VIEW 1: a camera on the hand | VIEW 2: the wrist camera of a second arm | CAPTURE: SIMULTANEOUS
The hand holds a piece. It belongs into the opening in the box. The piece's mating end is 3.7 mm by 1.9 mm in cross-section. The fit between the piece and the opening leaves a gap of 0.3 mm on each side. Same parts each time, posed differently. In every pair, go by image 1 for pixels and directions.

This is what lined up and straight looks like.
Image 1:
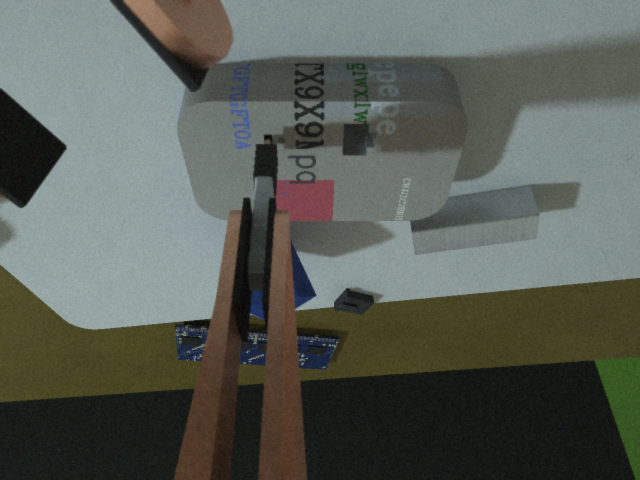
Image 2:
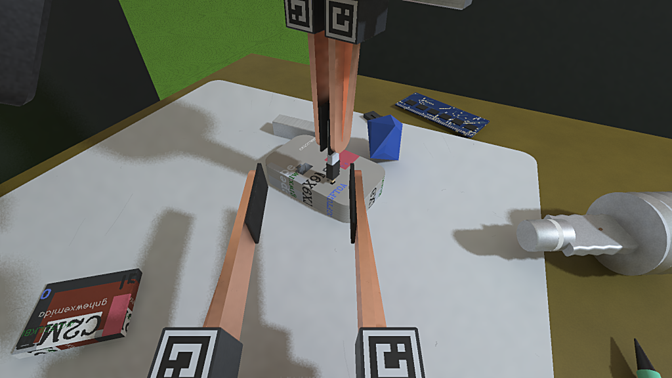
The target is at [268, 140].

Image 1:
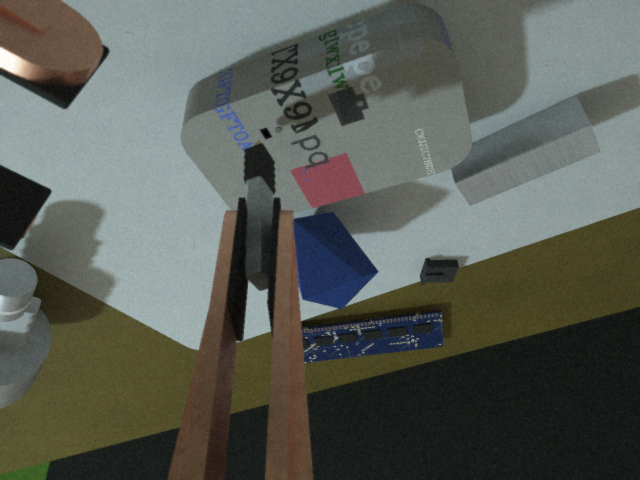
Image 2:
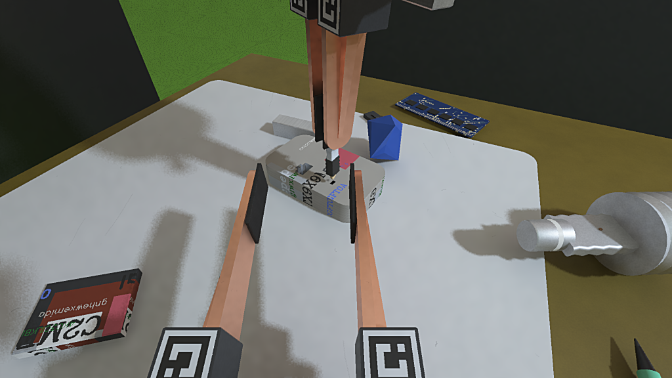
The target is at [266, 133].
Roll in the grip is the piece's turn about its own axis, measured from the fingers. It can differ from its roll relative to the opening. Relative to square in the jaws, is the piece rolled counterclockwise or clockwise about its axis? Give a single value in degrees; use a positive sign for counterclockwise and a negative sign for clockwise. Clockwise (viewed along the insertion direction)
22
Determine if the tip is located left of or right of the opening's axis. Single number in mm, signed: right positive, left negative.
-1.7
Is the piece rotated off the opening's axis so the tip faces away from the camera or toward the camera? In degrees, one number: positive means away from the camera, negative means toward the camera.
1
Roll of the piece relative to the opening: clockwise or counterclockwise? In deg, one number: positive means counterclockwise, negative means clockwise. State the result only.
1
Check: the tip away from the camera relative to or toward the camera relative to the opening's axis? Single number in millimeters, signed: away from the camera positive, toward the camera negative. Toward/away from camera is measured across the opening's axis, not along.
-0.9

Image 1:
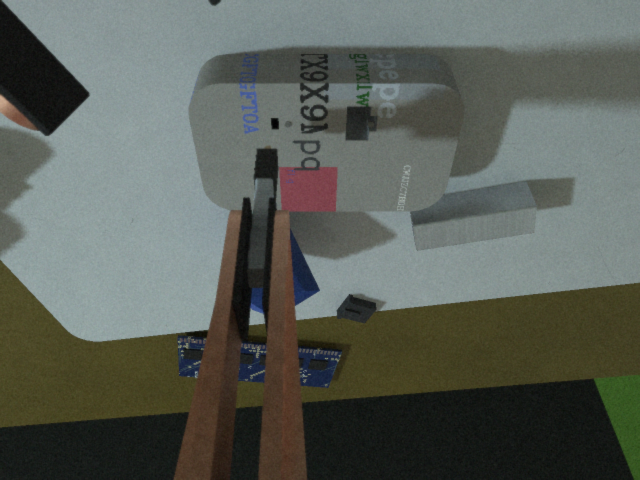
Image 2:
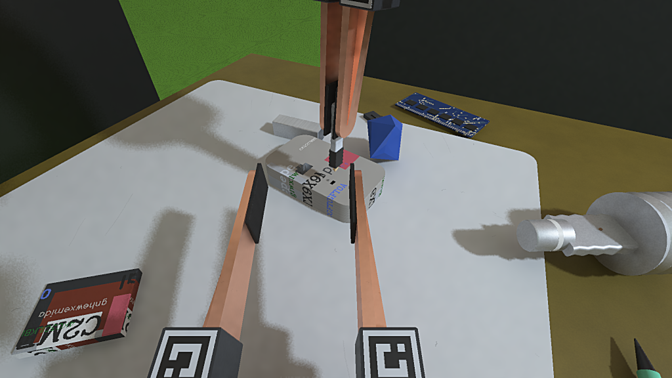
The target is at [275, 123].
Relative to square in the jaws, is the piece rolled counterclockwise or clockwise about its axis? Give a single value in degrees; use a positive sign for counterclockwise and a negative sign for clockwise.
-1
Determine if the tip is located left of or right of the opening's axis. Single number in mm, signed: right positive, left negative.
-1.3
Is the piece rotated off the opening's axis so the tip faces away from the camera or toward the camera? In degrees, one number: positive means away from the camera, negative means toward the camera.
-1
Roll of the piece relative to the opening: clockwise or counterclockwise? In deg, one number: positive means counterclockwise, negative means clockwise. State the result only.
-1
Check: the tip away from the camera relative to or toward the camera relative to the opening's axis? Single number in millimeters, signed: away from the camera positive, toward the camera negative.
1.2

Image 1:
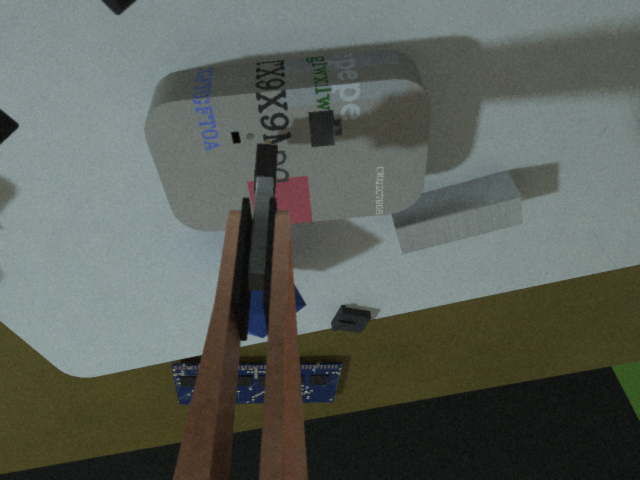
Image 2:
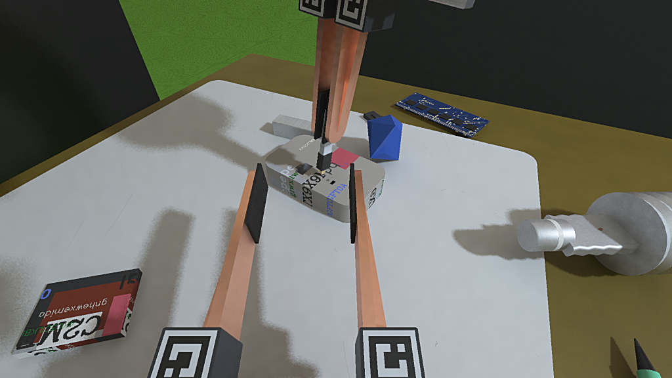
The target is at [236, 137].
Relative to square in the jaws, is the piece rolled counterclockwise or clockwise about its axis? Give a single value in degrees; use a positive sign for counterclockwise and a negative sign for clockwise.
-5
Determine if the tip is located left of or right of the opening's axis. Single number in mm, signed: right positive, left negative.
9.5
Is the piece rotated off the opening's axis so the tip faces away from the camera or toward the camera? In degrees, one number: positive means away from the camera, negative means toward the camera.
-8
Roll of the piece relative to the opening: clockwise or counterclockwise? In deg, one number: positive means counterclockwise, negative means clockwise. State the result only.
-10
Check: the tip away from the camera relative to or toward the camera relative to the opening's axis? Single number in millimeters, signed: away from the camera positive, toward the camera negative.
-1.3

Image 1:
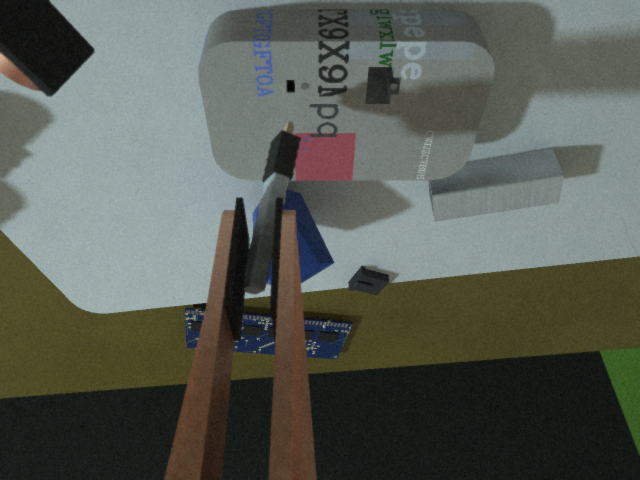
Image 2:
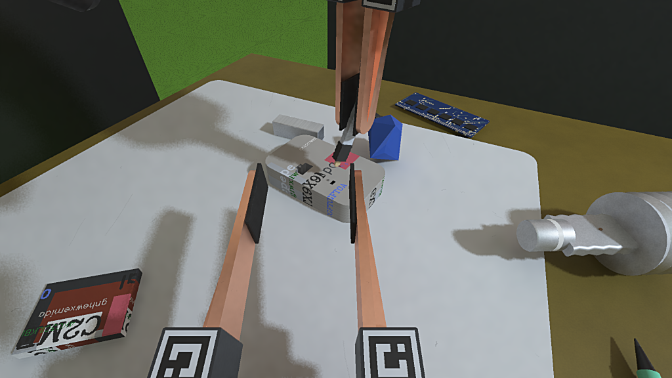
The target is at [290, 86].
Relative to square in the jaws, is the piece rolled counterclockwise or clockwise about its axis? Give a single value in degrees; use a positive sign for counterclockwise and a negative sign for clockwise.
-26
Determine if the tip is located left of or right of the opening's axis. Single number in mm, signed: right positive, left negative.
0.2
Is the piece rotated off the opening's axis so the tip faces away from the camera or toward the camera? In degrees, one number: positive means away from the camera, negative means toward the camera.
-20
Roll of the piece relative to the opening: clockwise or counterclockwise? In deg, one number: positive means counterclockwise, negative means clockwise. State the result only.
-28
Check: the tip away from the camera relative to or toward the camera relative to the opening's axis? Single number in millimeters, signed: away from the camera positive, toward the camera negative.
3.5

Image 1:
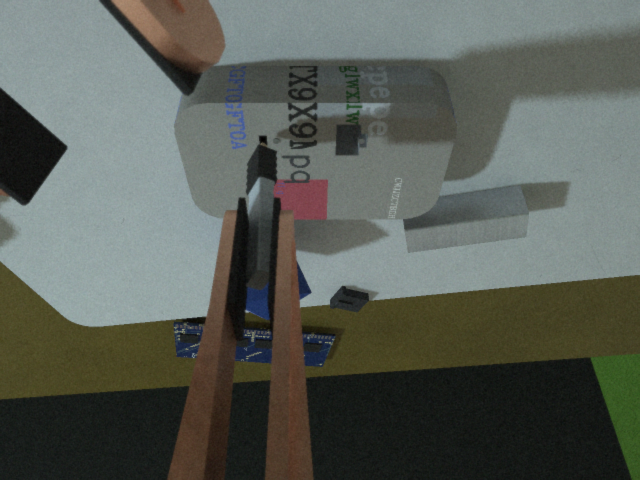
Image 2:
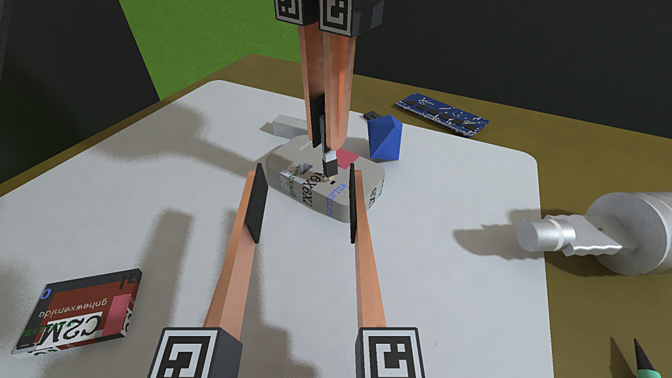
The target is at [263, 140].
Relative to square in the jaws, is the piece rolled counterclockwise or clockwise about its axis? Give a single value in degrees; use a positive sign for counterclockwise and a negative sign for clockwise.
-28
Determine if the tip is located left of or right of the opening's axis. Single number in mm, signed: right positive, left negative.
-0.2
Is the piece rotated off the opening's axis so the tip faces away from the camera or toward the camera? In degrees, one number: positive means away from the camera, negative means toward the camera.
3
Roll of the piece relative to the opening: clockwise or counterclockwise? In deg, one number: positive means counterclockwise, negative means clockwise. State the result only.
-28
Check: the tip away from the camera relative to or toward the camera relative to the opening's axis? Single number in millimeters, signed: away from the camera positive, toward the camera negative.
-1.8
